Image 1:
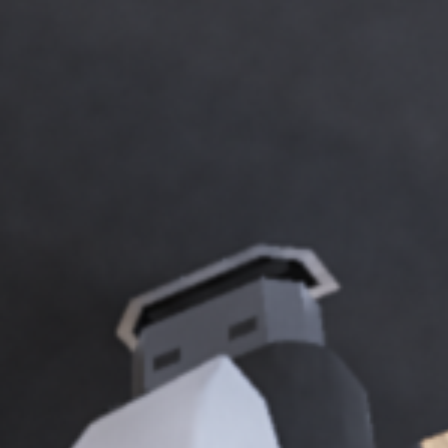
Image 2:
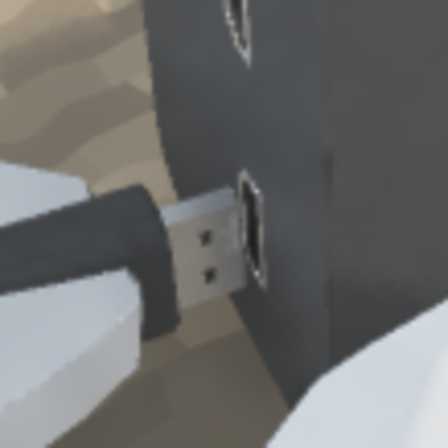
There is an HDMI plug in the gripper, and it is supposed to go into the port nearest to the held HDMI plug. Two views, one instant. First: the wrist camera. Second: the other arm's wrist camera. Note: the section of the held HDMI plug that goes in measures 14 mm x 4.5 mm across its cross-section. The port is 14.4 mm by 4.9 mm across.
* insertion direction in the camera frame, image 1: [0.10, -0.65, 0.75]
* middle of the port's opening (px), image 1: (217, 300)
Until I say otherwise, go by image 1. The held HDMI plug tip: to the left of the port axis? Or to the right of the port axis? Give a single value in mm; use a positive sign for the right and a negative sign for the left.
-0.1
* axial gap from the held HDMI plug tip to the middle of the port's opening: 2.0 mm
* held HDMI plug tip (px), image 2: (236, 232)
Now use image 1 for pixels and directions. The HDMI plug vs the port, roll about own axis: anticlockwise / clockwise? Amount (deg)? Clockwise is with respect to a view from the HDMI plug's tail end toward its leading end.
0°
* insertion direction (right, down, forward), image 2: [0.92, -0.31, 0.24]
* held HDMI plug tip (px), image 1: (217, 320)
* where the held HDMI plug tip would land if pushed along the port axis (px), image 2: (252, 226)
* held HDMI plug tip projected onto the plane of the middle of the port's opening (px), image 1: (216, 301)
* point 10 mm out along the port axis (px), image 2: (169, 253)
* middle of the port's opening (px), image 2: (252, 226)
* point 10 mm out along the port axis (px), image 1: (224, 401)
